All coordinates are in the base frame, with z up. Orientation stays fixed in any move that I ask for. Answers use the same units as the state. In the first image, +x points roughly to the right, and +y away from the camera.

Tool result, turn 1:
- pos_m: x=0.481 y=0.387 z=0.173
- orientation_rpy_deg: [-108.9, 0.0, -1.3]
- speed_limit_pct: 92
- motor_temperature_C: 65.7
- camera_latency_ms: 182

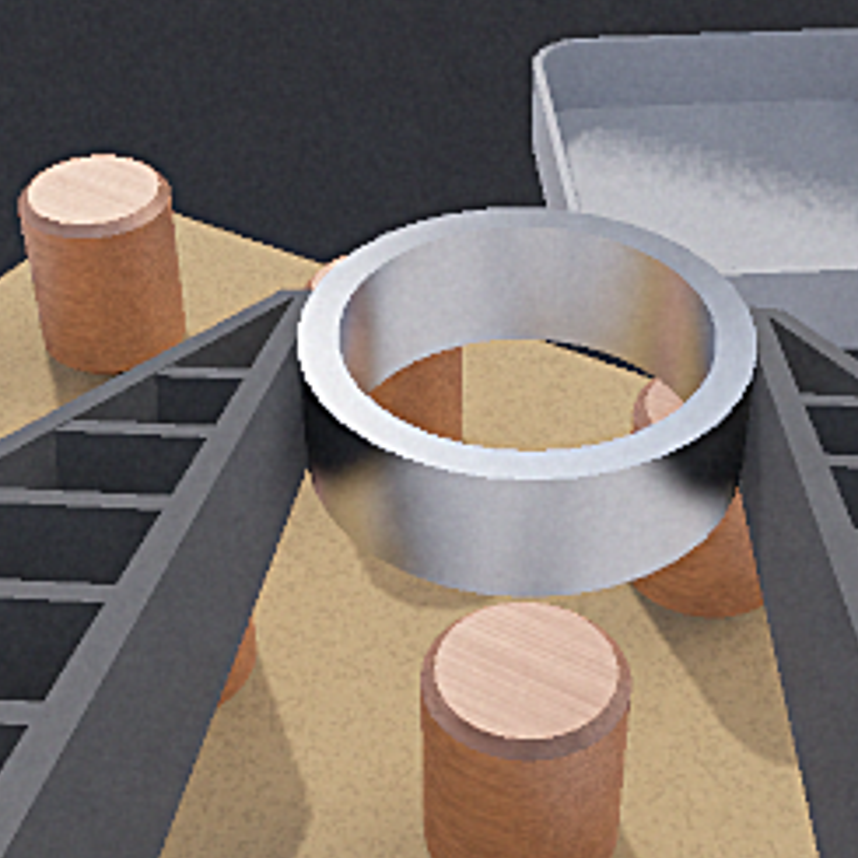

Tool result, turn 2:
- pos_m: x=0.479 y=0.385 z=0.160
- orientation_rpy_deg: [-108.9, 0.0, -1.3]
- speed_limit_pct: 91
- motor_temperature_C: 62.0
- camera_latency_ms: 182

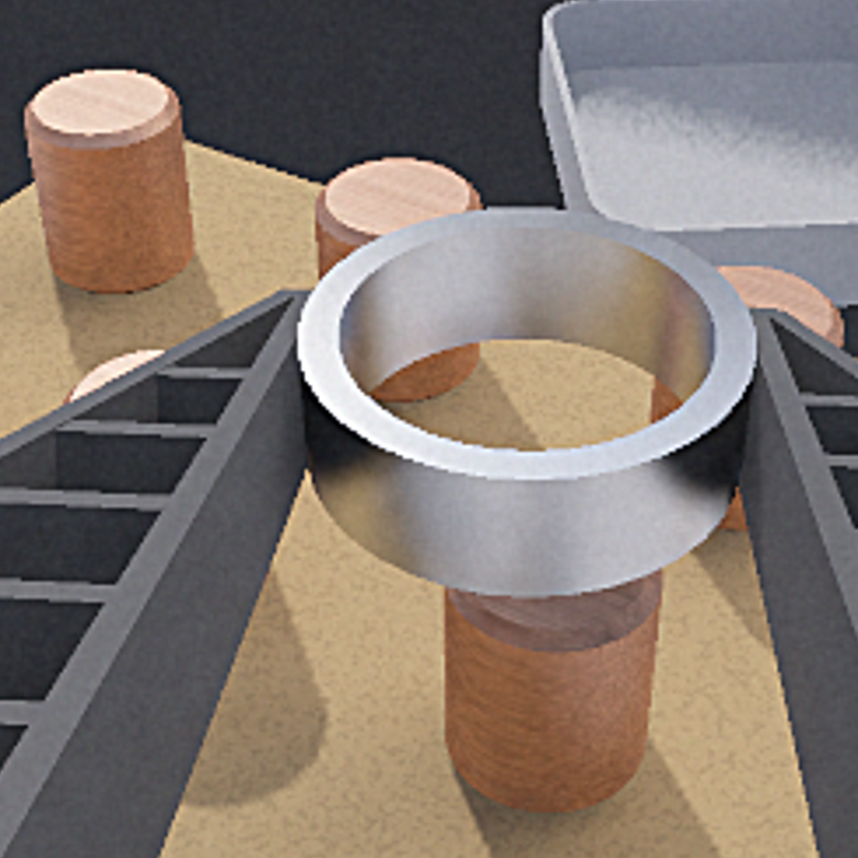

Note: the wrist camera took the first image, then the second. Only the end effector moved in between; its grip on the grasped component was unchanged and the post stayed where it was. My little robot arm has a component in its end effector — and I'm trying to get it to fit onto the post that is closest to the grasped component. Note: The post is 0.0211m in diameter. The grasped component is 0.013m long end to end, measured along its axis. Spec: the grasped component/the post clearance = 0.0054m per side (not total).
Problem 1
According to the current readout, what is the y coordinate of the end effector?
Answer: 0.385
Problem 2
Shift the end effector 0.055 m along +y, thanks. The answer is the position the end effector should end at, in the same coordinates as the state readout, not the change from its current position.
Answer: x=0.479 y=0.440 z=0.160
